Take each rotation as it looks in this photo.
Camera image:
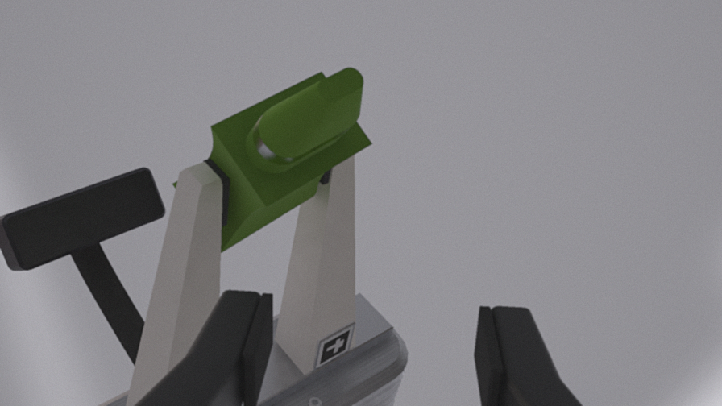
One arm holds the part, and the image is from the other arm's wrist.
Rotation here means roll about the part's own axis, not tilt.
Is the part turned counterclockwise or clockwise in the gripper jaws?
counterclockwise
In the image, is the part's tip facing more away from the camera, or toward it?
toward
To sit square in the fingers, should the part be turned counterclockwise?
no
